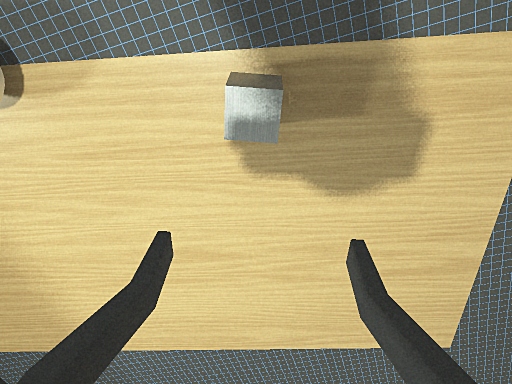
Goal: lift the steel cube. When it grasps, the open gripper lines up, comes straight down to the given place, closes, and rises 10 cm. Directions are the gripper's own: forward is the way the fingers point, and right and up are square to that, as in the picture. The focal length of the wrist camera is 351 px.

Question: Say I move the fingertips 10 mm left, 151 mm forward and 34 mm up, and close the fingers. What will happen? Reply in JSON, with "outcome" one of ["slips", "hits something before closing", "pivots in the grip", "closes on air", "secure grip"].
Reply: {"outcome": "secure grip"}

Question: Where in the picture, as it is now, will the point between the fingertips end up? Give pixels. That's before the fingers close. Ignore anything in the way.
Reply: [253, 79]

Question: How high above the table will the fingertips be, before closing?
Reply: 22 mm

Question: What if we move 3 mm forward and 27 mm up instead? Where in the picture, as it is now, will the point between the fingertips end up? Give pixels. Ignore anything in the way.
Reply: [262, 190]

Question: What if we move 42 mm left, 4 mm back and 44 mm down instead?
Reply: [171, 317]

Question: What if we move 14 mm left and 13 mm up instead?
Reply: [228, 223]

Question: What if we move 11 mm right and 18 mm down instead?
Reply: [282, 278]

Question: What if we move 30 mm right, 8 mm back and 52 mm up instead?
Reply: [351, 150]

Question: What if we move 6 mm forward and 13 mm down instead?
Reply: [259, 259]

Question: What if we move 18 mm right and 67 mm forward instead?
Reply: [292, 174]

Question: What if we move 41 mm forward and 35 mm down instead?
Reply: [259, 247]
